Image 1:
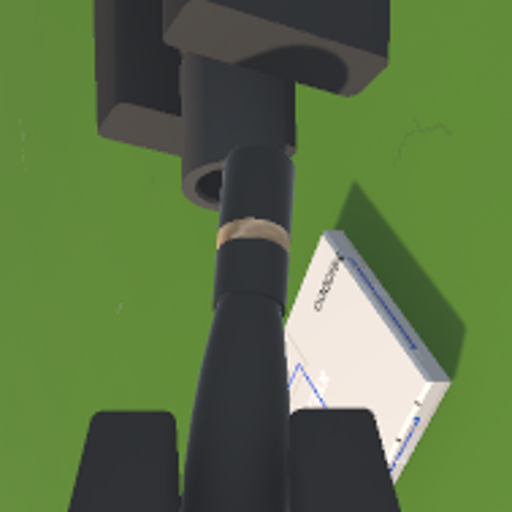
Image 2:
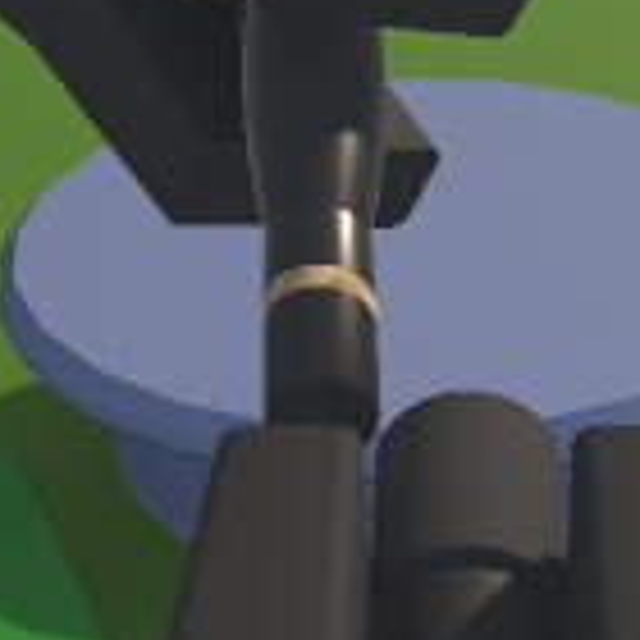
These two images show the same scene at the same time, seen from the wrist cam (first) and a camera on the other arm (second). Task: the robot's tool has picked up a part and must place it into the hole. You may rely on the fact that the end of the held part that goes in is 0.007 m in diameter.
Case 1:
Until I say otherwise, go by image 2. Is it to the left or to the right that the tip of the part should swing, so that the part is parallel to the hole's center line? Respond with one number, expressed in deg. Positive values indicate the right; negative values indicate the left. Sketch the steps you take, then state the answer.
Tip at x=322, y=421
30 mm back along its center line: x=315, y=101
If it were straight, that would be at x=341, y=146
The difference has a component of 26.1 px to the left
At about 14.67 px/mm, that's 26.1 / 14.67 = 1.8 mm
Its back end leans asin(1.8 / 30) = 3° that way, so its tip points to the right
Answer: -3
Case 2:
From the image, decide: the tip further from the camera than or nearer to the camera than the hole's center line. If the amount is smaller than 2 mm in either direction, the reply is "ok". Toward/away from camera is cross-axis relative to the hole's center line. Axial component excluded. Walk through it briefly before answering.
Image 2: tip at x=322, y=421, hole at x=467, y=465
Image 1: tip at x=259, y=165, hole at x=233, y=187
Let g be the gap along the axis, d the offset away from image 2's camera, and s the offset to the right in image 2
s ≈ -8.7 mm
In image 2 it looks 2.6 mm out along the axis: 0.64 g - 0.77 d - 0.05 s = 2.6
In image 1 it looks -2.0 mm out along the axis: 0.89 g + 0.18 d + 0.42 s = -2.0
Solving: g = 2.1 mm, d = -1.1 mm
Answer: ok
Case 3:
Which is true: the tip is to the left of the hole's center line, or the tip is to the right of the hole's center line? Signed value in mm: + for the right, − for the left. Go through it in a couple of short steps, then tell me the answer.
Tip at x=322, y=421, hole at x=467, y=465
Gap along the axis ≈ 2.1 mm
Pushed straight in, it lands at x=320, y=444
Its miss has a component of 148.0 px to the left
Scale that way ≈ 17.1 px/mm
Offset = 148.0 / 17.1 = 8.7 mm
Answer: -8.7
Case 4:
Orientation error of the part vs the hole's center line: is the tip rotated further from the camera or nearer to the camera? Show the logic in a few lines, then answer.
Tip at x=322, y=421
30 mm back along its center line: x=315, y=101
If it were straight, that would be at x=341, y=146
The difference has a component of 45.6 px nearer to the camera
At about 13.31 px/mm, that's 45.6 / 13.31 = 3.4 mm
Its back end leans asin(3.4 / 30) = 7° that way, so its tip points further from the camera
Answer: Further
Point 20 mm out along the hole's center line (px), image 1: x=236, y=375
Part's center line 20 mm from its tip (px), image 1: x=245, y=358
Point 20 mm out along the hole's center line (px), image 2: x=466, y=267
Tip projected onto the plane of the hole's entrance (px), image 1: x=259, y=144
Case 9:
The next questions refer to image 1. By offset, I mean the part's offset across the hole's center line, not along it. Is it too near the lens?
Yes
